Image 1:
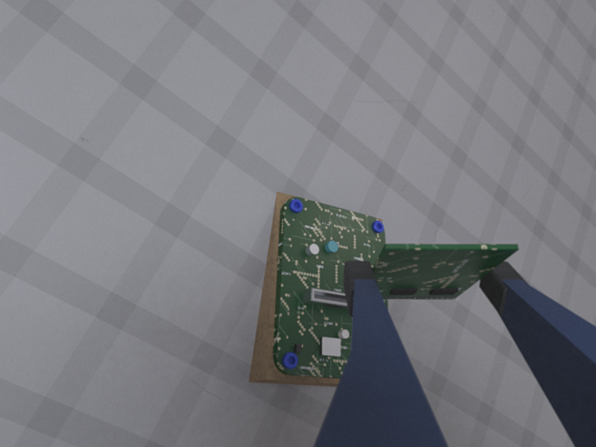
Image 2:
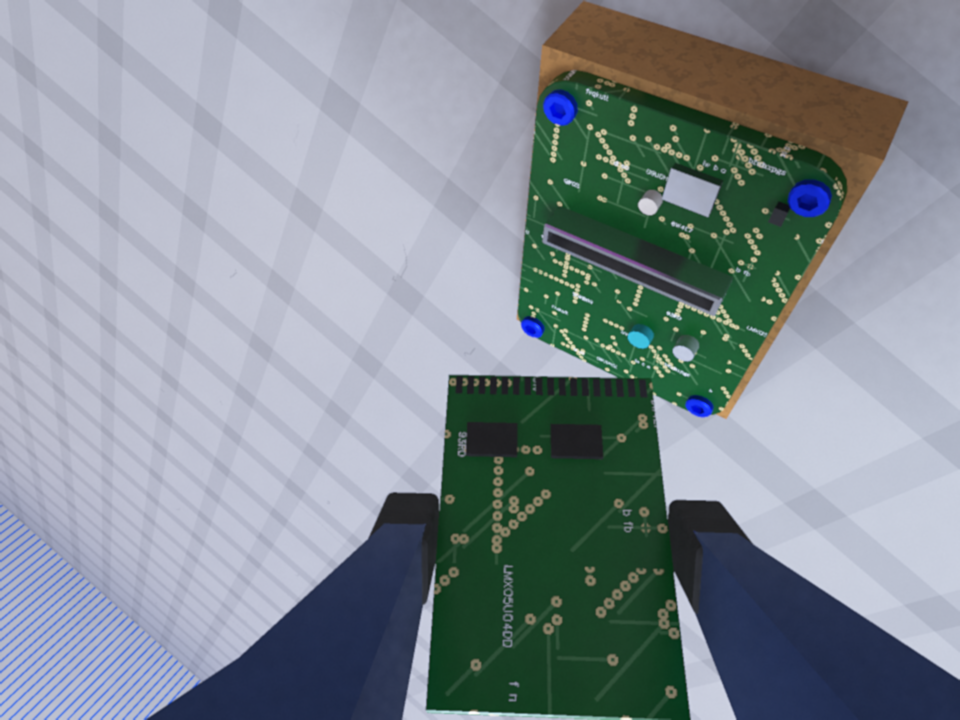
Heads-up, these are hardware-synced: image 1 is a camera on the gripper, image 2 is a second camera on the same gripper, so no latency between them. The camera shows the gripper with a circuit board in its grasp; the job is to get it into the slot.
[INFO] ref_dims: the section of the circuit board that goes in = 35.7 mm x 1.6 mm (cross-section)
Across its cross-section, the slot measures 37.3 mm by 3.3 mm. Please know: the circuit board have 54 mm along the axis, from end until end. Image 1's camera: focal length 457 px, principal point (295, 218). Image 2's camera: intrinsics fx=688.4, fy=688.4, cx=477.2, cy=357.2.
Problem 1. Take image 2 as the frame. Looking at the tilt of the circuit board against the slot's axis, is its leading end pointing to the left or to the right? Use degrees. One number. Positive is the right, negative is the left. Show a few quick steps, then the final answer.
Leading end at (549, 378)
50 mm back along its center line: (556, 687)
If it were straight, that would be at (383, 628)
The difference has a component of 177.3 px to the right
At about 7.29 px/mm, that's 177.3 / 7.29 = 24.3 mm
Its rear end leans asin(24.3 / 50) = 29° that way, so its leading end points to the left
Answer: -29
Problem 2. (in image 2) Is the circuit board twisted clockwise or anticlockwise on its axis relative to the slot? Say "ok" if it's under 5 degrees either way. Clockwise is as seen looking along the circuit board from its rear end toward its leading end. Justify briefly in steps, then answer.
Across its leading end, its midline runs from (448, 376) to (650, 379)
Matched to the slot, that would run from (448, 374) to (650, 381)
So it's rolled about 1° anticlockwise
Answer: ok
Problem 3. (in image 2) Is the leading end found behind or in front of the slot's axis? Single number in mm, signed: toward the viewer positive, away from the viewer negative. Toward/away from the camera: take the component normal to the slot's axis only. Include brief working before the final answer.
Image 2: leading end at (549, 378), slot at (626, 270)
Image 1: leading end at (406, 297), slot at (350, 300)
Let g be the gap along the axis, d the offset away from image 2's camera, and s the offset to the right in image 2
s ≈ -1.1 mm
In image 2 it looks 23.0 mm out along the axis: 0.73 g + 0.68 d = 23.0
In image 1 it looks 4.4 mm across the axis (down is positive): -0.85 d - 0.53 s = 4.4
Solving: g = 35.7 mm, d = -4.5 mm
Answer: 4.5
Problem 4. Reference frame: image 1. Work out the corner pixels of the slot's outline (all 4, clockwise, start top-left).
(314, 290), (383, 301), (383, 308), (314, 298)
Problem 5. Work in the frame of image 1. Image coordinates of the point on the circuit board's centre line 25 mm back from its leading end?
(423, 277)
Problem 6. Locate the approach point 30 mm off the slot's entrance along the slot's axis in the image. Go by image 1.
(395, 287)
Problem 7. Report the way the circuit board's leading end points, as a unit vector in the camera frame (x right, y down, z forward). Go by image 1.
[-0.01, 0.41, 0.91]
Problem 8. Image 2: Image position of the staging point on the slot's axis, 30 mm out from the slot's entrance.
(560, 371)
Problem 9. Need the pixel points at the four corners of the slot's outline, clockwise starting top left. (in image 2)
(548, 230), (714, 301), (709, 311), (546, 241)
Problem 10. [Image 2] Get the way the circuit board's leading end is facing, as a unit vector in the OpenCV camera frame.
[0.04, -0.84, 0.54]
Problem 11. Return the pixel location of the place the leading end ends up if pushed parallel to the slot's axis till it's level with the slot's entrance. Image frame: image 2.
(630, 254)
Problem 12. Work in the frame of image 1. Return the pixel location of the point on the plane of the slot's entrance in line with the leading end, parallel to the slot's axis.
(350, 310)
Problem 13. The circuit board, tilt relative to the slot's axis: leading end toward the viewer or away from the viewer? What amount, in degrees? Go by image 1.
27 degrees away
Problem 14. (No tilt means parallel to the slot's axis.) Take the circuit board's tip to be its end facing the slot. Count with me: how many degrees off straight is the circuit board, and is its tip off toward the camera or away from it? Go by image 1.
27 degrees, away from the camera.
